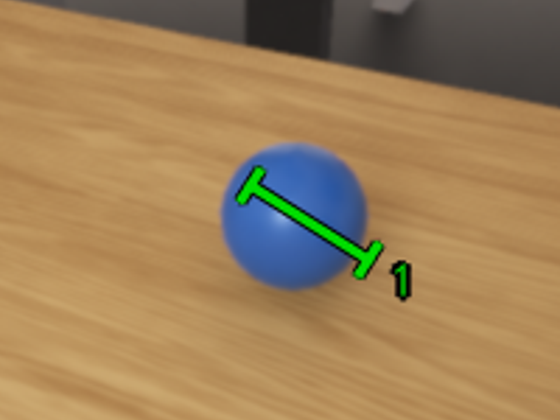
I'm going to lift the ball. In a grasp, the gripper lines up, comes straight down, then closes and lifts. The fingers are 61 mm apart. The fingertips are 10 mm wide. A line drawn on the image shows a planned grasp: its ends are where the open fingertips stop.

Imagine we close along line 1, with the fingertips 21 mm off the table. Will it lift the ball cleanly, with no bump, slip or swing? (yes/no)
yes
